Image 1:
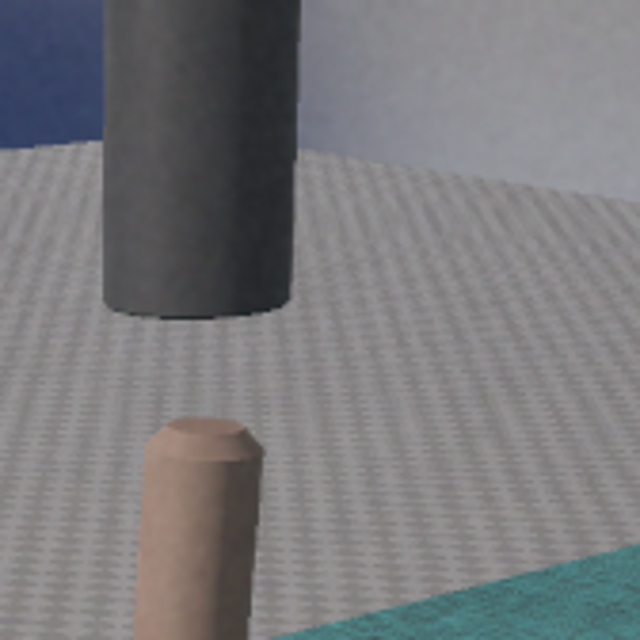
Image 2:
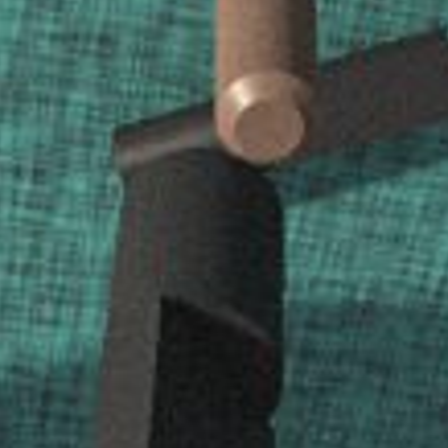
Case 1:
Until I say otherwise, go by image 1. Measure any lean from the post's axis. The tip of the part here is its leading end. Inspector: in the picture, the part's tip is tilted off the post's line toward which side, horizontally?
Right
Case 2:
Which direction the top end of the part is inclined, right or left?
It is inclined to the left.
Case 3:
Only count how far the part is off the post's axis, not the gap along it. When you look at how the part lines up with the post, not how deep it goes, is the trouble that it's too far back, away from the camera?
No
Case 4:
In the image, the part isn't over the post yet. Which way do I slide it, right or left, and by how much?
Right, 1.3 mm
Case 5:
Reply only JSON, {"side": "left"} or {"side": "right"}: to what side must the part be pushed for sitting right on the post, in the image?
{"side": "right"}
